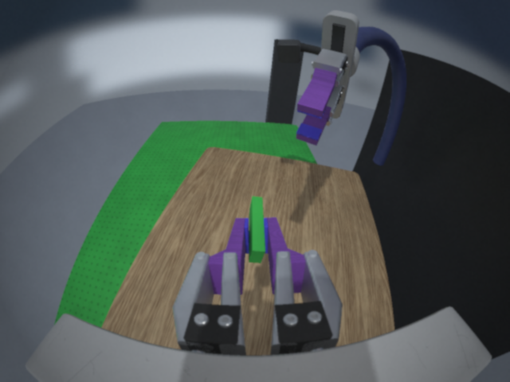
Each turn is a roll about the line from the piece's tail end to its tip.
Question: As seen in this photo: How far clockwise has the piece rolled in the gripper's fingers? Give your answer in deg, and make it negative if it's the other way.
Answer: 10
